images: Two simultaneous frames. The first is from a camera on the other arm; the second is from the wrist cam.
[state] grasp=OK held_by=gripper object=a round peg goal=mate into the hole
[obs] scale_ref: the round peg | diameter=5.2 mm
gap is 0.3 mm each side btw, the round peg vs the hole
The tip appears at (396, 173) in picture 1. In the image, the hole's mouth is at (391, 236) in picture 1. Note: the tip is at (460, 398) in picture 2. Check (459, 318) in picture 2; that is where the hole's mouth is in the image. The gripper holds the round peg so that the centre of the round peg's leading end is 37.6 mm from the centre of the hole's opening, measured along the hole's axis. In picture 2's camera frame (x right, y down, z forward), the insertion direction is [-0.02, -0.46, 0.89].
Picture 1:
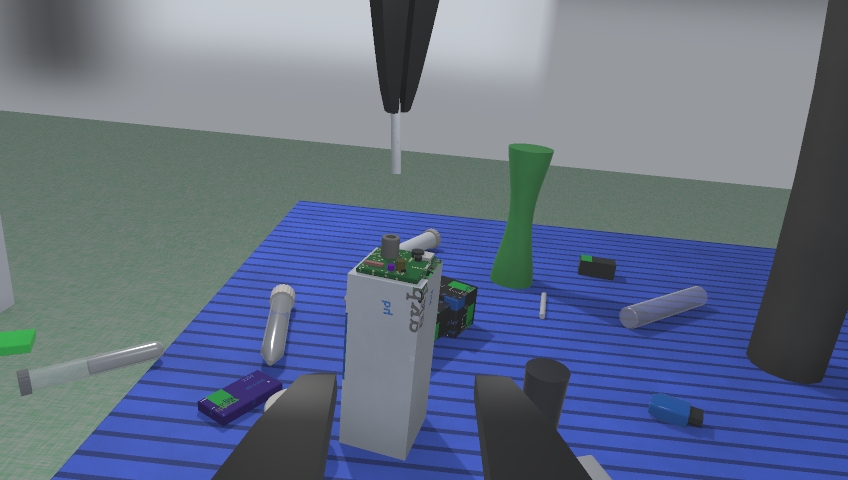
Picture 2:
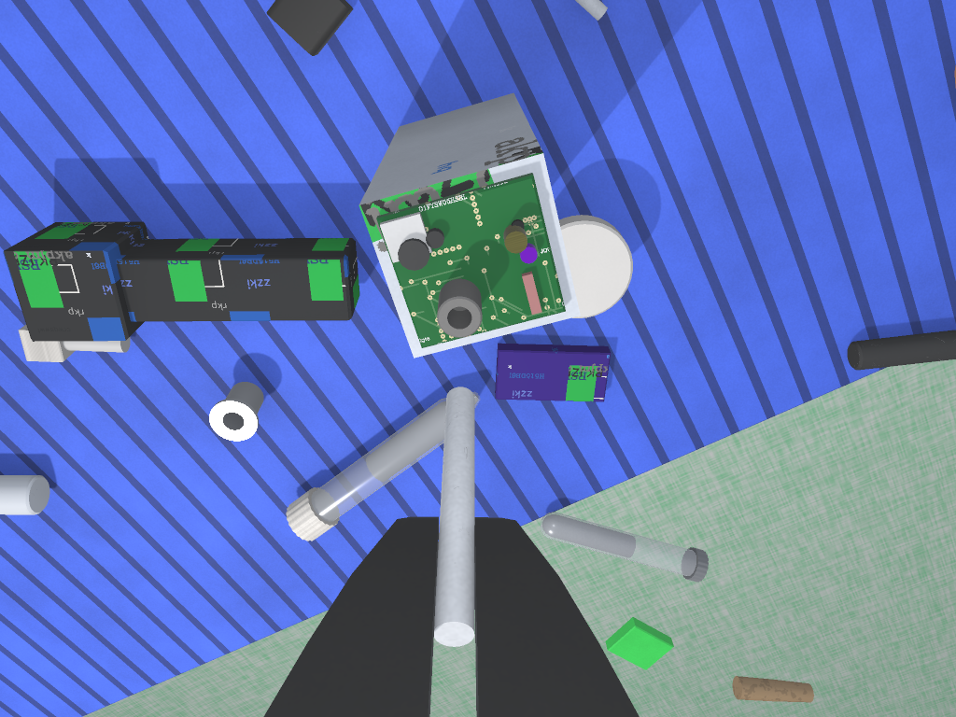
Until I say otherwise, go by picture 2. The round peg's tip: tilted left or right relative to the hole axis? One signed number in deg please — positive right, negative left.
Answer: 0
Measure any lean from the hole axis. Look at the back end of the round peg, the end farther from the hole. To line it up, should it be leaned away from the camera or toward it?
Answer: Toward it
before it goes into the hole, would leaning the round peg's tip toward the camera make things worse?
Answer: yes
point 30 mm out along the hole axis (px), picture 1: (395, 186)
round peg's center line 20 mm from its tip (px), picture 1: (395, 136)
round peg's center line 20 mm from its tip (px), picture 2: (458, 473)
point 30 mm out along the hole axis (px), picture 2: (458, 380)
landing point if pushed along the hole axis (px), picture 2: (461, 315)
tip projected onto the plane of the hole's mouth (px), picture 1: (391, 237)
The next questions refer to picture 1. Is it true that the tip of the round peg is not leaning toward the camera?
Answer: No
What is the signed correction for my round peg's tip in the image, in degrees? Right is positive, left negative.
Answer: -5°
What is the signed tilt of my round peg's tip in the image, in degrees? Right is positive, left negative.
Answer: 5°
